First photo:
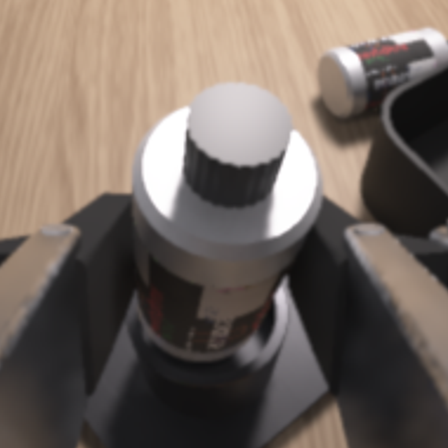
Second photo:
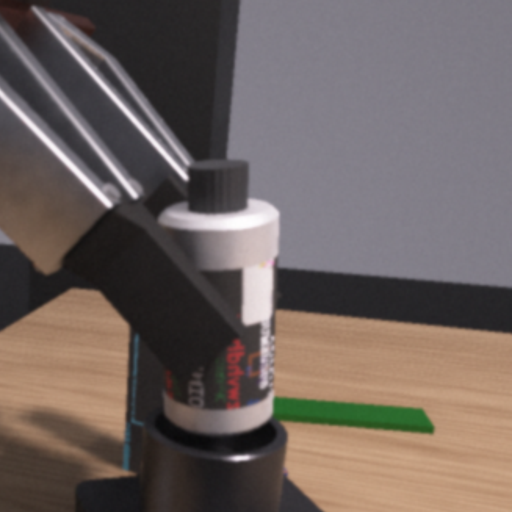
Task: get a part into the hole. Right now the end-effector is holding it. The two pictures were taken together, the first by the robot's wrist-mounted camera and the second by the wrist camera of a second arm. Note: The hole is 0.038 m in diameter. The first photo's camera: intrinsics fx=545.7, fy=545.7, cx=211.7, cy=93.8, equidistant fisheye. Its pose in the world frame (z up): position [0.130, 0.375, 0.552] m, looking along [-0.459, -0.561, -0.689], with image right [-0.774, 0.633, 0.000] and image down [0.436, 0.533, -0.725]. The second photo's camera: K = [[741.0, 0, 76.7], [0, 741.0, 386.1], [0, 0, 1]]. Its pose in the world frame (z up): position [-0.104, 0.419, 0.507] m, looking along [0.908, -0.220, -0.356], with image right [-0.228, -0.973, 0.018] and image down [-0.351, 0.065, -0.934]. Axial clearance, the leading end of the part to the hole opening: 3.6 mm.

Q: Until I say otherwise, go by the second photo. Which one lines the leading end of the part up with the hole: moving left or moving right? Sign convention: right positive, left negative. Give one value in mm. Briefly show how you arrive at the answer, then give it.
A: Lower end at (217, 413), hole at (214, 426)
Gap along the axis ≈ 3.6 mm
Pushed straight in, it lands at (216, 424)
Its miss has a component of 1.6 px right
Scale that way ≈ 3.24 px/mm
Offset = 1.6 / 3.24 = 0.5 mm
So: -0.5
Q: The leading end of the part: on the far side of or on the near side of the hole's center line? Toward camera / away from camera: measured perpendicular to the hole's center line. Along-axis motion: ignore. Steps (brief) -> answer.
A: The second photo: lower end at (217, 413), hole at (214, 426)
The first photo: lower end at (199, 304), hole at (207, 309)
Let g be the gap along the axis, d the offset away from the second photo's camera, and s the offset to the right in the second photo
s ≈ 0.5 mm
In the second photo it looks 4.0 mm out along the axis: 0.92 g + 0.4 d = 4.0
In the first photo it looks -1.9 mm across the axis (right is positive): -0.98 d - 0.22 s = -1.9
Solving: g = 3.6 mm, d = 1.8 mm
So: far side
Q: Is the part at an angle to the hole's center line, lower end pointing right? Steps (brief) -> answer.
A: Lower end at (217, 413)
50 mm back along its center line: (217, 257)
If it were straight, that would be at (232, 254)
The difference has a component of 14.4 px left
At about 3.53 px/mm, that's 14.4 / 3.53 = 4.1 mm
Its upper end leans asin(4.1 / 50) = 5° that way, so its lower end points right
So: yes
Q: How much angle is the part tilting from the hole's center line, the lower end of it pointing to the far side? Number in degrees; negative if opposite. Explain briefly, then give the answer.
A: If it were straight, the part would be seen about 68° from end-on
It's seen about 63° from end-on
Its upper end leans 68 - 63 = 5° to the near side, so its lower end points to the far side
So: +5
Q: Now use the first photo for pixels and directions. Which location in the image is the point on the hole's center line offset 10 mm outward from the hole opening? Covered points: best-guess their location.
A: (206, 294)
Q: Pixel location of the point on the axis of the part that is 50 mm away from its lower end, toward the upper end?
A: (221, 209)
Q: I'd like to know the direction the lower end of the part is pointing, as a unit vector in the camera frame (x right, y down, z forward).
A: [-0.10, 0.68, 0.73]
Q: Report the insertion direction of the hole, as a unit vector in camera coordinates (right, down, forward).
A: [0.00, 0.72, 0.69]
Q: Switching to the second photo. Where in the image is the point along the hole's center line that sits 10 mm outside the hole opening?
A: (217, 396)
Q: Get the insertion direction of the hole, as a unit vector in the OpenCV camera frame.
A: [-0.02, 0.93, 0.36]
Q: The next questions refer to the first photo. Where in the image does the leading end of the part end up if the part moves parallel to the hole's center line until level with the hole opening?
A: (200, 309)
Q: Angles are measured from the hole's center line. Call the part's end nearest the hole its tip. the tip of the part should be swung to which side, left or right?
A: right
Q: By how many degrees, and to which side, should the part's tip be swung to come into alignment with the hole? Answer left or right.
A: 6 degrees, right
